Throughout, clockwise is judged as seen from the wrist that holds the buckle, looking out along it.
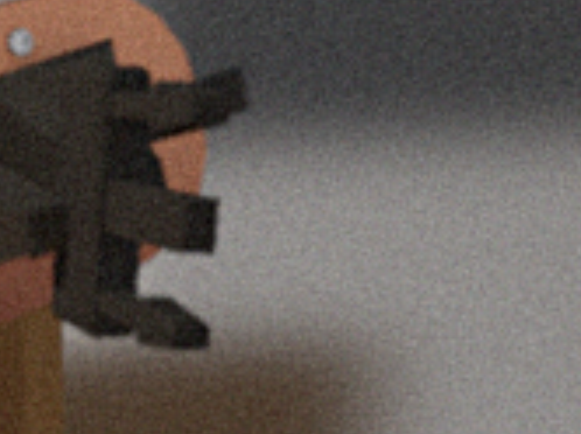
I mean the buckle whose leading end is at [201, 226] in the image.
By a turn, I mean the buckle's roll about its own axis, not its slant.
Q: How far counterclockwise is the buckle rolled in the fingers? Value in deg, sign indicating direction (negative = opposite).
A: 19.6

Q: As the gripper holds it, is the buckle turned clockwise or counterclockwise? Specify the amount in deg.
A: counterclockwise, 19.6 degrees

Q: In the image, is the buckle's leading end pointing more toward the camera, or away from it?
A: toward
